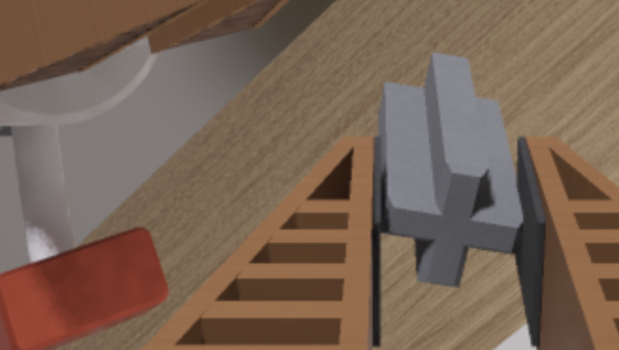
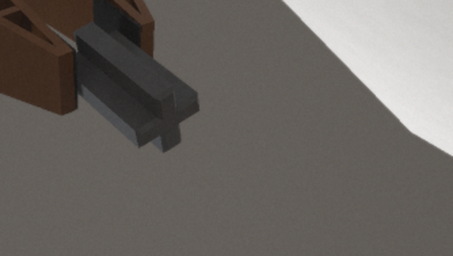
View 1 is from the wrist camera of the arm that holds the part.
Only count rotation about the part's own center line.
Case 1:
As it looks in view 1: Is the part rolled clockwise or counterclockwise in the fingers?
Clockwise

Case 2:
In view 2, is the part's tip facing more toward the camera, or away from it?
Toward

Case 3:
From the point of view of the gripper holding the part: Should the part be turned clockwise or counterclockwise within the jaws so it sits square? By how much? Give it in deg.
11° counterclockwise

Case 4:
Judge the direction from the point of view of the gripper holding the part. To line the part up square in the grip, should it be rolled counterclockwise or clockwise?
Counterclockwise

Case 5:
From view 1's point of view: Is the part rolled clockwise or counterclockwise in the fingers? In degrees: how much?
11° clockwise
